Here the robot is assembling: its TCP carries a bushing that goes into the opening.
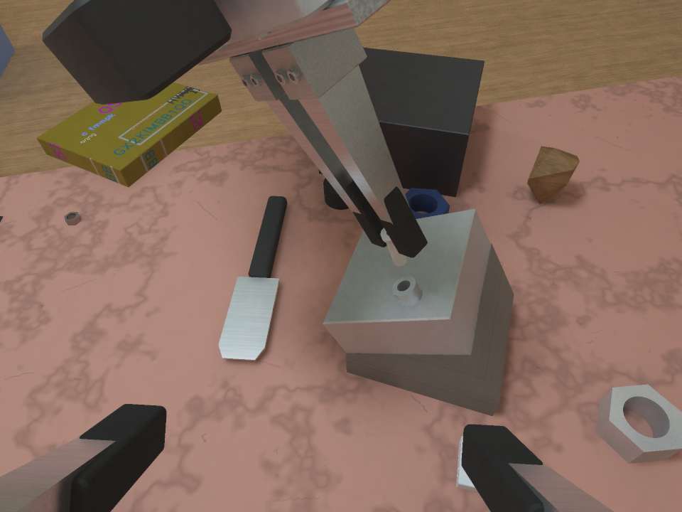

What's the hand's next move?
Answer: Swing the bushing's tail end 6.8° left and 16.0° to the far side, pivoting on its tip. Shift the bushing 5 mm left and 2 mm to the near side. Then slide it straight in.
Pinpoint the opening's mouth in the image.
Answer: (403, 285)
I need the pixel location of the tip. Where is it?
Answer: (400, 260)
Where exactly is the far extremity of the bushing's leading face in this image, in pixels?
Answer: (397, 255)
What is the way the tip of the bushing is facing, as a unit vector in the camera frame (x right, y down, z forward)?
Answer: [0.30, 0.57, 0.76]
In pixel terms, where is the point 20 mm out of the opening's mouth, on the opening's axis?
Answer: (384, 255)
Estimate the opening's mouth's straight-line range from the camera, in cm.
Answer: 21.7 cm
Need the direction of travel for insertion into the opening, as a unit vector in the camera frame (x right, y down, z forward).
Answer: [0.48, 0.68, 0.55]
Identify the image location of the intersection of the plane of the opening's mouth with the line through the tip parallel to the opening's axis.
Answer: (410, 278)
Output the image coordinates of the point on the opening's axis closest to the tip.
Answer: (392, 268)
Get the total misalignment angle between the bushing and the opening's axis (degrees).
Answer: 17.3
